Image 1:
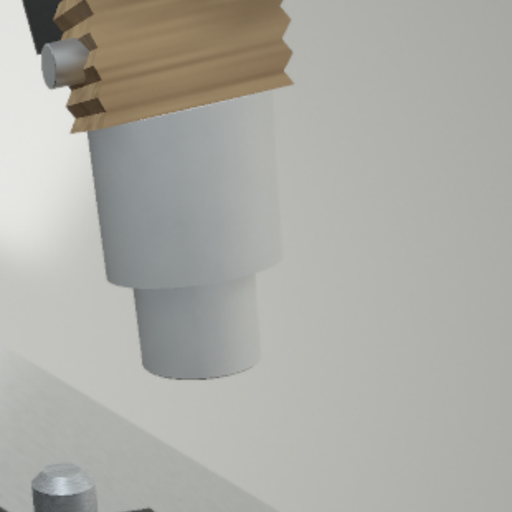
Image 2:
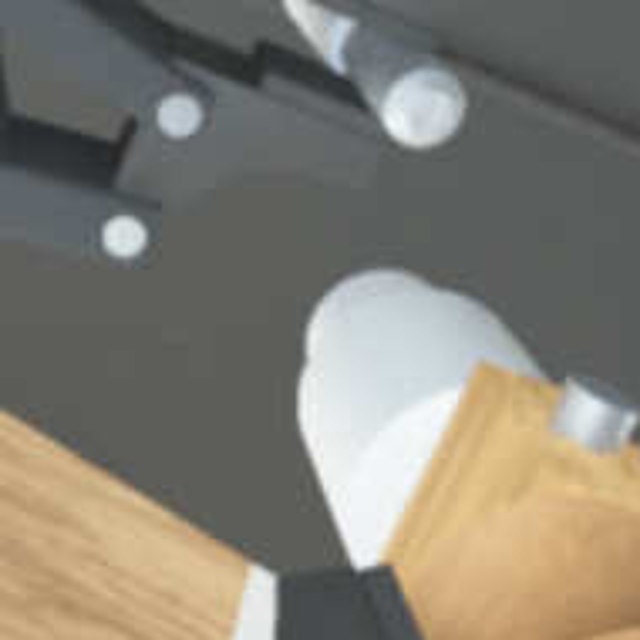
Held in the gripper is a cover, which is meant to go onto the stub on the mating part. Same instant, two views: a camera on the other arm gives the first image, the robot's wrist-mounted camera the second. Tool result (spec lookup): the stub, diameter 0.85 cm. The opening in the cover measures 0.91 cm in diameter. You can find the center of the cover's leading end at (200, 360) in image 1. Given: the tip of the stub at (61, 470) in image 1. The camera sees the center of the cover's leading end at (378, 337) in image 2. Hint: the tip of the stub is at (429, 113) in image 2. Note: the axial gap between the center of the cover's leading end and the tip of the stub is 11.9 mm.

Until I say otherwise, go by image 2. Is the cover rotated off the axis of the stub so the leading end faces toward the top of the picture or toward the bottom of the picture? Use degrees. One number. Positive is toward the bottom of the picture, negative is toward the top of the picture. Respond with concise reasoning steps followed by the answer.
Leading end at (378, 337)
30 mm back along its center line: (467, 492)
If it were straight, that would be at (477, 524)
The difference has a component of 31.7 px toward the top of the picture
At about 10.6 px/mm, that's 31.7 / 10.6 = 3.0 mm
Its back end leans asin(3.0 / 30) = 6° that way, so its leading end points toward the bottom of the picture
=> 6

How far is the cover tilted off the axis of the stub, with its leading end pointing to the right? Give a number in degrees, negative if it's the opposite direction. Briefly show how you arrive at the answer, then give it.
Leading end at (378, 337)
30 mm back along its center line: (467, 492)
If it were straight, that would be at (477, 524)
The difference has a component of 12.5 px to the left
At about 12.37 px/mm, that's 12.5 / 12.37 = 1.0 mm
Its back end leans asin(1.0 / 30) = 2° that way, so its leading end points to the right
=> 2

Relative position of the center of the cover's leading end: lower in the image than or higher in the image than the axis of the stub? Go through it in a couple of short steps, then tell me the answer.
Leading end at (378, 337), stub at (429, 113)
Gap along the axis ≈ 11.9 mm
Pushed straight on, it lands at (350, 282)
Its miss has a component of 166.2 px toward the bottom of the picture
Scale that way ≈ 8.78 px/mm
Offset = 166.2 / 8.78 = 18.9 mm
=> Lower
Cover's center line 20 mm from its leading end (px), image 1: (185, 212)
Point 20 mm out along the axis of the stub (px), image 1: (47, 325)
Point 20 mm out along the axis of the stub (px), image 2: (495, 191)
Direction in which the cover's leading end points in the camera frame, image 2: [-0.08, -0.29, 0.95]
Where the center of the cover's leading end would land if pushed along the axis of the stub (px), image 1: (204, 444)

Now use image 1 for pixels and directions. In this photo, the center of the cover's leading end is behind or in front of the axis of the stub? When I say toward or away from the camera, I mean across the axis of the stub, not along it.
Behind

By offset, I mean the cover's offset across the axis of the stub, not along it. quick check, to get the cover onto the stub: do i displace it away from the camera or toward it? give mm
toward the camera, 8.2 mm
